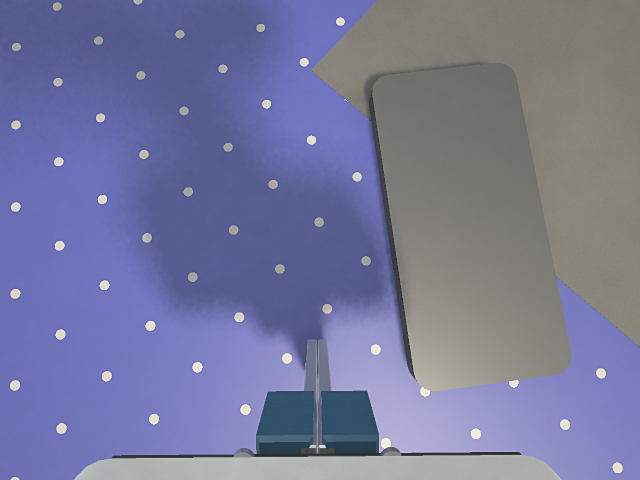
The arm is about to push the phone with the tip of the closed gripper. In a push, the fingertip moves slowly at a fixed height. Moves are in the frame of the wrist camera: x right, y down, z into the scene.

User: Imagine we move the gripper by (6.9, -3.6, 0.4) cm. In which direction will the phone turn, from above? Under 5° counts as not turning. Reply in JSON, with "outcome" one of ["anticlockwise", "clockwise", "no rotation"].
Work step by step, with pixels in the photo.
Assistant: The push goes from (317, 361) to (463, 281).
In the photo, it goes mostly right.
The center of mass is at (462, 219).
The push's line passes below the center of mass.
Pushing right, below the center of mass, turns it counterclockwise.
Answer: {"outcome": "anticlockwise"}
